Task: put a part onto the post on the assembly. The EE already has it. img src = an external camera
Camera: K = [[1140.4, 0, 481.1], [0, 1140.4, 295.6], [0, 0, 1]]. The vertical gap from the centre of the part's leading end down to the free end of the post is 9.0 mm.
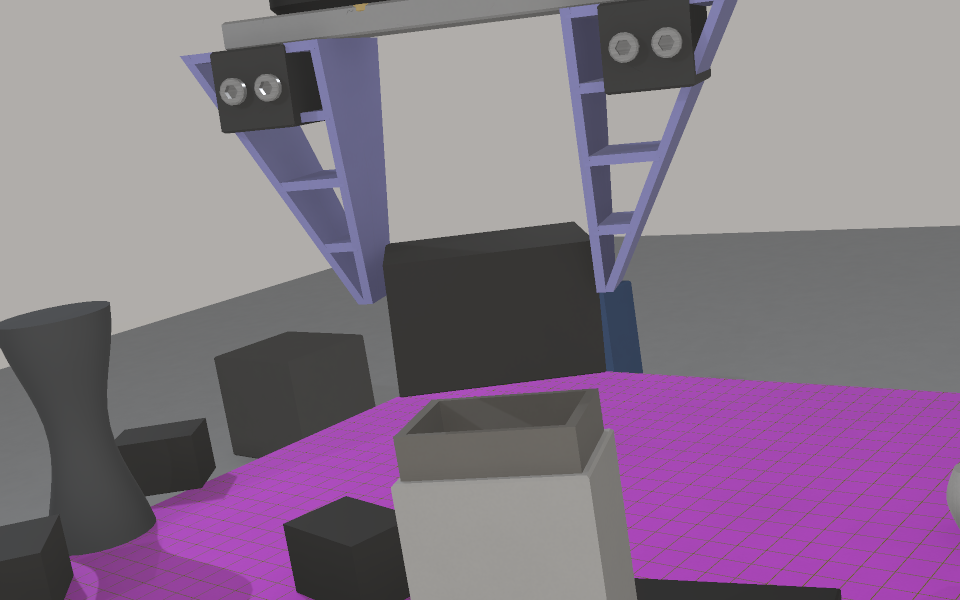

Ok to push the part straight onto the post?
No. Swing the part's upper end 2 degrees to the left, pivoting on its lower end. Twist it 20 degrees clockwise, as seen from its upper end. Move the part 1.6 mm to the left and 4.5 mm nearer to the camera. Then push it straight on.

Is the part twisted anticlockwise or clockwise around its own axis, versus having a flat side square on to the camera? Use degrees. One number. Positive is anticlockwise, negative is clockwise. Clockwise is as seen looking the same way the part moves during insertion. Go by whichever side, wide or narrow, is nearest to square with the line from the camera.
3

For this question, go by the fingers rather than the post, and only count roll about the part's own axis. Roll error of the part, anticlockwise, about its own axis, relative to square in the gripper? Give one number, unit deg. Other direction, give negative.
20

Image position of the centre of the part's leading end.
[498, 367]

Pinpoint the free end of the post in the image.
[498, 412]

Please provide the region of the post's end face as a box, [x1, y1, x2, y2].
[392, 388, 598, 437]

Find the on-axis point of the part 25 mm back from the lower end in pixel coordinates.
[485, 257]

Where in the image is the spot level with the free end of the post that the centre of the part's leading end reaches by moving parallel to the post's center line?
[504, 405]
